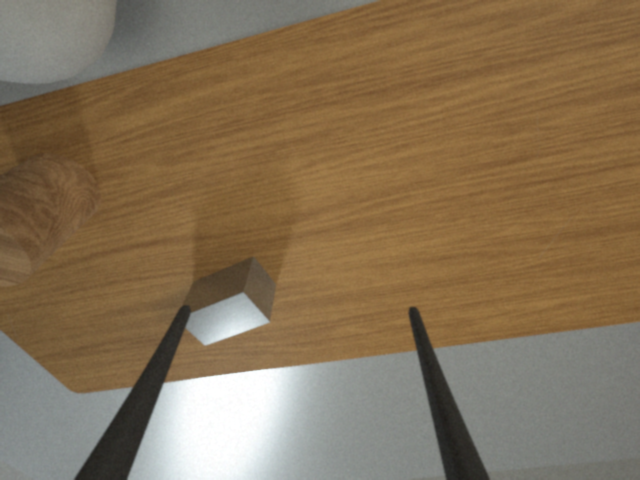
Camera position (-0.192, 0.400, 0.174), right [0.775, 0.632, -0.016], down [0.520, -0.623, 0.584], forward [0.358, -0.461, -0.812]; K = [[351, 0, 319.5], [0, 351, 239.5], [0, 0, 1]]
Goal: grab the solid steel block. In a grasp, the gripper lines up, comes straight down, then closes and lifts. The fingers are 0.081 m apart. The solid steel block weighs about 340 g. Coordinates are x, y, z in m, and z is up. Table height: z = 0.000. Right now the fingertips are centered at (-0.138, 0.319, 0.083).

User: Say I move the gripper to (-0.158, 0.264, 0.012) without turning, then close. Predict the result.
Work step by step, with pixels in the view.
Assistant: Open fingertips: (154, 253) and (291, 254)
Their height above the table: 0.012 m
Way in: clear.
Between the pads: nothing. They close 0.008 m to the side of it.
Answer: The fingers miss it, and close on air.
